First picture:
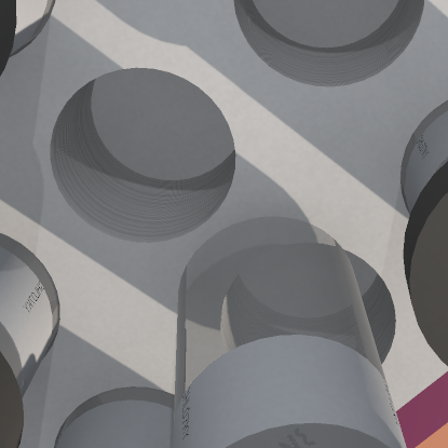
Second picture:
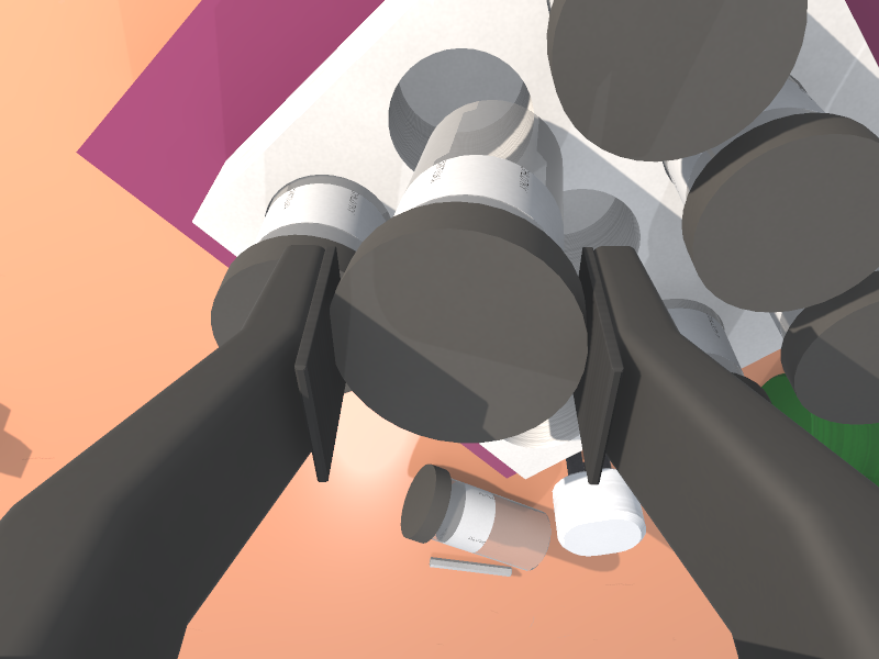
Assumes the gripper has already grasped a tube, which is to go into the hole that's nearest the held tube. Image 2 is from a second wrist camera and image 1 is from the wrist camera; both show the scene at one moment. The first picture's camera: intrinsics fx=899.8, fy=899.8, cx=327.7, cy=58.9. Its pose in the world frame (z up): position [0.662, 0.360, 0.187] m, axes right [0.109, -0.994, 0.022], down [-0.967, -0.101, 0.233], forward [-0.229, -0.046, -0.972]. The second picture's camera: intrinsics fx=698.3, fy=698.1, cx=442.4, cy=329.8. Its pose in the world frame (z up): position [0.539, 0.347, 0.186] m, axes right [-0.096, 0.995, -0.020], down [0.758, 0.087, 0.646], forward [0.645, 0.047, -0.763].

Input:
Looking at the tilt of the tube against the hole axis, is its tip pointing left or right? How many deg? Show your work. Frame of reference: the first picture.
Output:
Tip at [267, 291]
30 mm back along its center line: [286, 441]
If it were straight, that would be at [255, 420]
The difference has a component of 31.8 px right
At about 8.85 px/mm, that's 31.8 / 8.85 = 3.6 mm
Its rear end leans asin(3.6 / 30) = 7° that way, so its tip points left
=> left, 7 degrees
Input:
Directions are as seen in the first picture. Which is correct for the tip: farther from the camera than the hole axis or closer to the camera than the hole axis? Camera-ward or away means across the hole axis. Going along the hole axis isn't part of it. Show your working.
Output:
The first picture: tip at [267, 291], hole at [308, 323]
The second picture: tip at [492, 168], hole at [460, 122]
Let g be the gap along the axis, d the offset away from the first picture's camera, and s the offset to the right in the first picture
s ≈ -6.2 mm
In the first picture it looks -4.5 mm out along the axis: 0.5 g + 0.87 d + 0.04 s = -4.5
In the second picture it looks 8.1 mm out along the axis: 0.4 g - 0.91 d - 0.05 s = 8.1
Solving: g = 3.6 mm, d = -7.0 mm
=> closer
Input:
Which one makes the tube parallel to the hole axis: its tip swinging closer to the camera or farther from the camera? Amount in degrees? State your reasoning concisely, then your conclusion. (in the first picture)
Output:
Tip at [267, 291]
30 mm back along its center line: [286, 441]
If it were straight, that would be at [255, 420]
The difference has a component of 22.4 px farther from the camera
At about 7.75 px/mm, that's 22.4 / 7.75 = 2.9 mm
Its rear end leans asin(2.9 / 30) = 6° that way, so its tip points closer to the camera
=> farther, 6 degrees
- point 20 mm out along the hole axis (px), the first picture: [308, 404]
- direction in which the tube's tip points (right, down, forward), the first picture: [-0.14, -0.33, 0.93]
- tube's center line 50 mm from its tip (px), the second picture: [461, 316]
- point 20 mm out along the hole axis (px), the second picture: [460, 175]
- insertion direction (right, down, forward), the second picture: [0.02, -0.65, 0.76]
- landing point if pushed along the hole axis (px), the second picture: [491, 159]
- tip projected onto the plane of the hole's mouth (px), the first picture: [268, 279]
